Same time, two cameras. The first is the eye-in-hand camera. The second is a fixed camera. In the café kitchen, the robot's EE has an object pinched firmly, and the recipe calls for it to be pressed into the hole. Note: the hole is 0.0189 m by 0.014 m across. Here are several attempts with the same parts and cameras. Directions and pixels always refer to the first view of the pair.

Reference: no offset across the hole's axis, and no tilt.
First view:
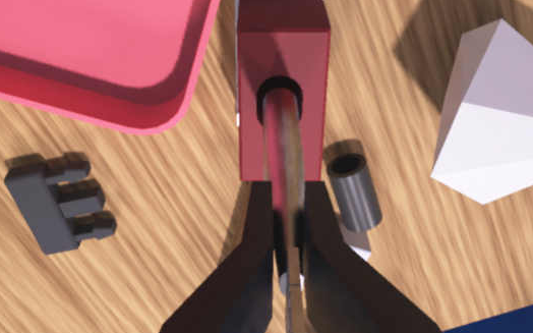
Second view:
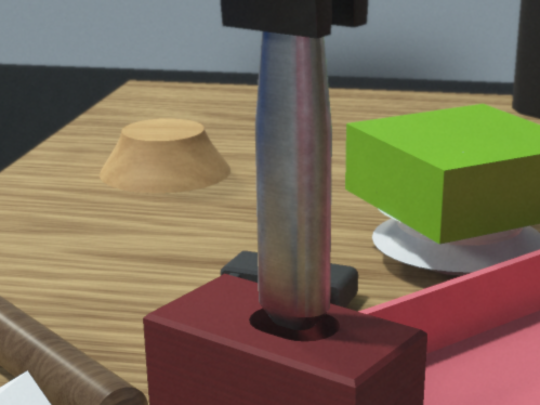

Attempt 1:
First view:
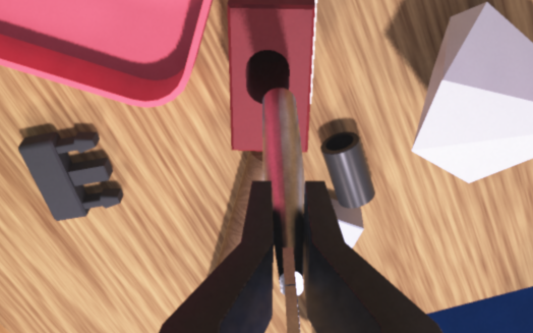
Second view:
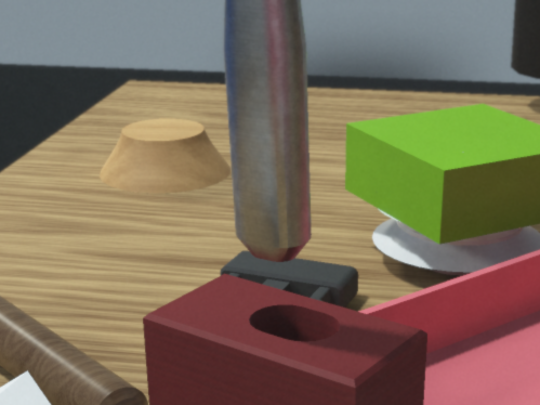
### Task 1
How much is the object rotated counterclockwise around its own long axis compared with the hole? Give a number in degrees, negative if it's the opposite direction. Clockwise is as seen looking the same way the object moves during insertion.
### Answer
6
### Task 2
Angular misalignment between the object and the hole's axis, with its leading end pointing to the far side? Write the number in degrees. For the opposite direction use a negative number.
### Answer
1
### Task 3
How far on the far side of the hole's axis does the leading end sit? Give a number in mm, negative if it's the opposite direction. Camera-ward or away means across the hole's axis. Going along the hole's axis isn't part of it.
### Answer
1.3
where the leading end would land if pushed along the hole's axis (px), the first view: (280,82)

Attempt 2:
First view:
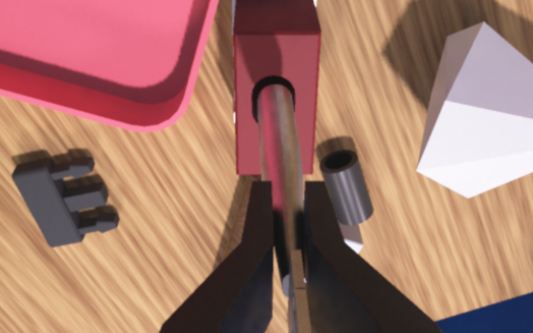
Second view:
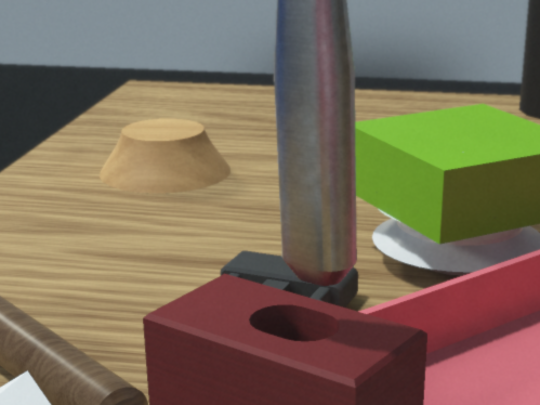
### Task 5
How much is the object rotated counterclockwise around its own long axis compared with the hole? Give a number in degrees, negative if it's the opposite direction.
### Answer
0
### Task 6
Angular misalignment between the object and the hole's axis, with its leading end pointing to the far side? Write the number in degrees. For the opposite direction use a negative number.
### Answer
-1
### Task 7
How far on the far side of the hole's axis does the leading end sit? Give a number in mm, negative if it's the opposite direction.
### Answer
-6.0
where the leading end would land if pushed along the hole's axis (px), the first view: (273,85)

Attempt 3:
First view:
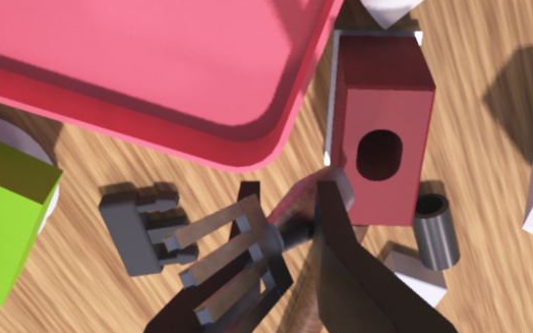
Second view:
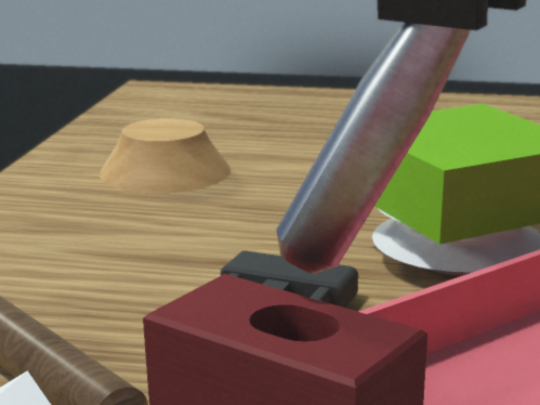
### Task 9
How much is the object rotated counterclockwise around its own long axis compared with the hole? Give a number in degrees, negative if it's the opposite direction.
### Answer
29
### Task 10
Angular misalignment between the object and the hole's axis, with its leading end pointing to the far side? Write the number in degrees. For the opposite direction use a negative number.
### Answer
27
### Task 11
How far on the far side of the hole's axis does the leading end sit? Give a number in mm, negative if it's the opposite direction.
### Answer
5.1
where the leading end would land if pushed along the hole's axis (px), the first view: (336,175)

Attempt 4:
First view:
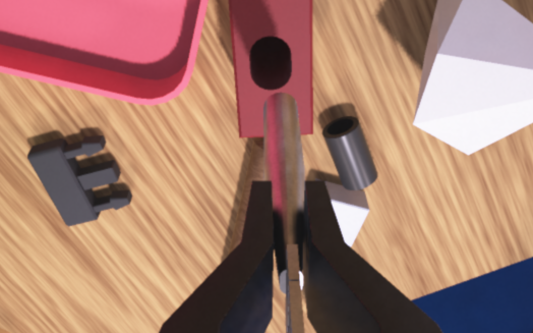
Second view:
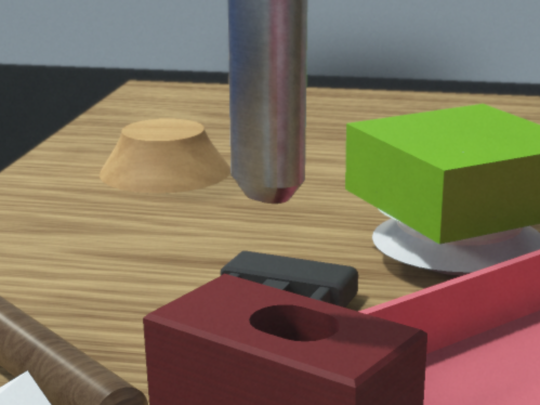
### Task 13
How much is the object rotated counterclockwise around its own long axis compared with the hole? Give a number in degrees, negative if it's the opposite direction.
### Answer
-3
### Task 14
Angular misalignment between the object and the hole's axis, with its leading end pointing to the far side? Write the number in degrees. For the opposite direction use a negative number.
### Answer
1
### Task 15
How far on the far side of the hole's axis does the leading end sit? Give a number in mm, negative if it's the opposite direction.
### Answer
4.4
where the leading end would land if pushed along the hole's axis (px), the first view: (277,75)

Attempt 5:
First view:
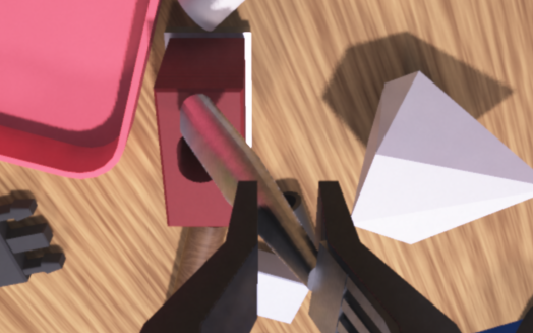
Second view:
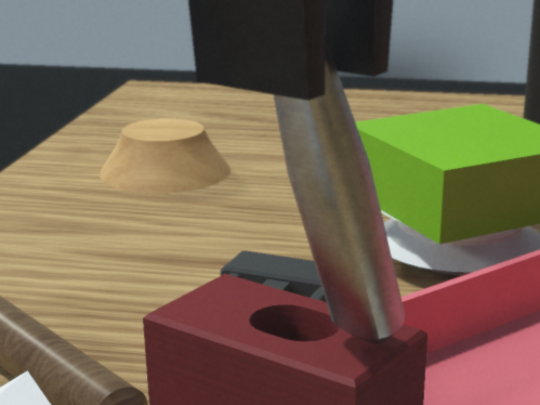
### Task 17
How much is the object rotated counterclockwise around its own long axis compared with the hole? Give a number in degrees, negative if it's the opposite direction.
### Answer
-5
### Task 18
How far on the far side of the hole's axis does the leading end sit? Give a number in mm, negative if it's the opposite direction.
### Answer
-16.7
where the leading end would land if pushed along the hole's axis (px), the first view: (193,107)
